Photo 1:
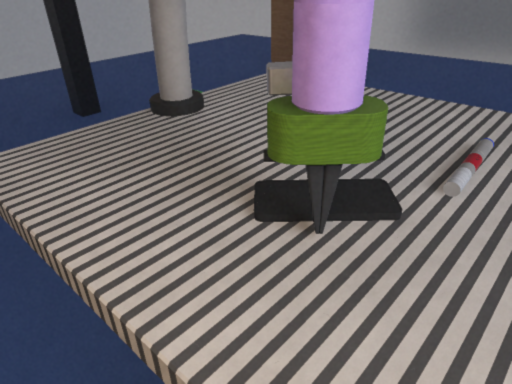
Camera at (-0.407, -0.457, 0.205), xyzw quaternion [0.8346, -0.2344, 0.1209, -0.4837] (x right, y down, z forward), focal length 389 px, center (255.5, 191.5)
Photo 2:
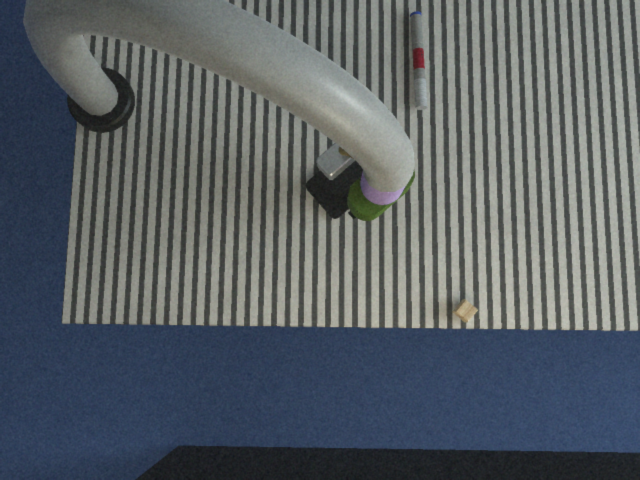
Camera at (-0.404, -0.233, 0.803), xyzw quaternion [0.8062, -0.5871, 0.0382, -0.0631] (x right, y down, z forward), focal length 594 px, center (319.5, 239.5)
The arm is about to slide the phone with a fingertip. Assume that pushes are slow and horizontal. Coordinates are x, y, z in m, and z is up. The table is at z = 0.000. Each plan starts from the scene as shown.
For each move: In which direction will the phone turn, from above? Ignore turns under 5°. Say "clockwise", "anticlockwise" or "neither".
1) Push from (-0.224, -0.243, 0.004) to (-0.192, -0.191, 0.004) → clockwise
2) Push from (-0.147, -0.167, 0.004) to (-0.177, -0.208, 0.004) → clockwise
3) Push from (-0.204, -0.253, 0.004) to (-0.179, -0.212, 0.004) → anticlockwise
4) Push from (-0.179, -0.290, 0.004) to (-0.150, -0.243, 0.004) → anticlockwise
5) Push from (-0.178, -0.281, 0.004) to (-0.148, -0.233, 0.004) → anticlockwise
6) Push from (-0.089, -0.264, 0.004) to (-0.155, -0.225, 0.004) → neither
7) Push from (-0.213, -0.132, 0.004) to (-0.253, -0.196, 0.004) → anticlockwise
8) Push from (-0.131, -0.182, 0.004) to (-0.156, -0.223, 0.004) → clockwise
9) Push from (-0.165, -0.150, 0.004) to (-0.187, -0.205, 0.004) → neither
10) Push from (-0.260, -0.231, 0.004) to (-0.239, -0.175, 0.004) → clockwise
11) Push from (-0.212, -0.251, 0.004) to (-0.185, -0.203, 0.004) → neither
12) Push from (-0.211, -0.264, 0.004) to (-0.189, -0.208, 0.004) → neither
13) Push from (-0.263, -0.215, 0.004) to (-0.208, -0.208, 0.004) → clockwise
